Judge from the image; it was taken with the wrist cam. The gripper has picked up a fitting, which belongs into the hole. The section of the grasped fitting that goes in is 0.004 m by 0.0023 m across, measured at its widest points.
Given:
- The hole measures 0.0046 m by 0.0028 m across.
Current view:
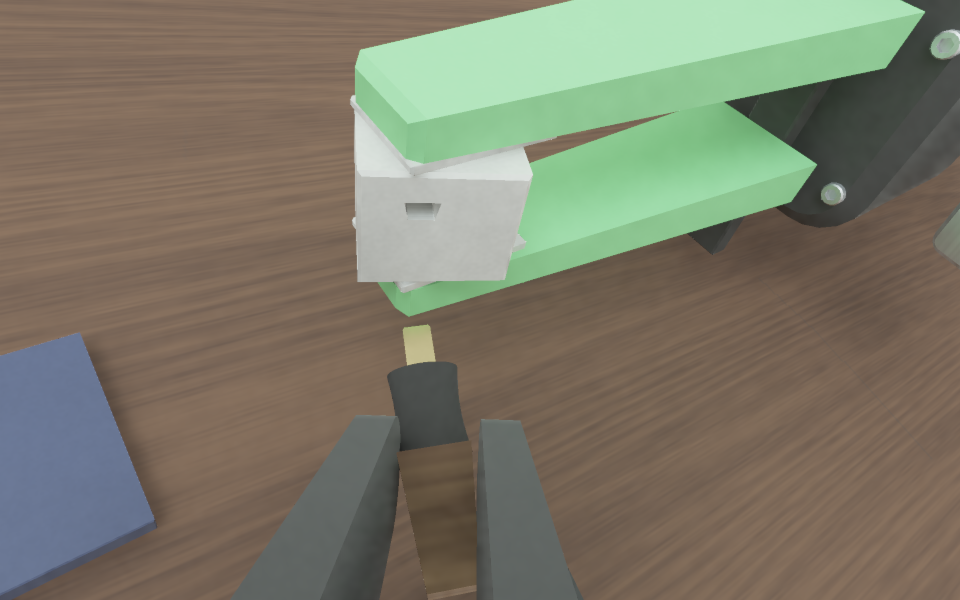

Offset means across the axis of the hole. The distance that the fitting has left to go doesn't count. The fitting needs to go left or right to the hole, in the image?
Right
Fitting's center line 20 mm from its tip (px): [435, 461]
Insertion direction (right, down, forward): [-0.16, -0.75, 0.64]

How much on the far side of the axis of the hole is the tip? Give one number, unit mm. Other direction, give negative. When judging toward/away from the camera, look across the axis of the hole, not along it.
20.2

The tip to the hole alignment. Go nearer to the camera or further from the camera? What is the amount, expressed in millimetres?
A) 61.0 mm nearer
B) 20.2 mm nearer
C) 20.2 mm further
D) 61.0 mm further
B

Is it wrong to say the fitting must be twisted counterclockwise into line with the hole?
Yes
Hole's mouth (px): [422, 211]
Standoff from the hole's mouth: 2.7 mm
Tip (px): [416, 329]
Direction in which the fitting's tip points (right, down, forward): [-0.18, -0.82, 0.54]
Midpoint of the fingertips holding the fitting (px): [439, 454]

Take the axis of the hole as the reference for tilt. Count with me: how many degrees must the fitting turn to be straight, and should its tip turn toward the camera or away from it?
7 degrees, away from the camera.

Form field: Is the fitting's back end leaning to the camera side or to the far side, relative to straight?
The back end leans 7° to the far side.
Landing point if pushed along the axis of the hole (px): [414, 315]

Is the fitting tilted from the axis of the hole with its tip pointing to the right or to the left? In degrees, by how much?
Left, 1°
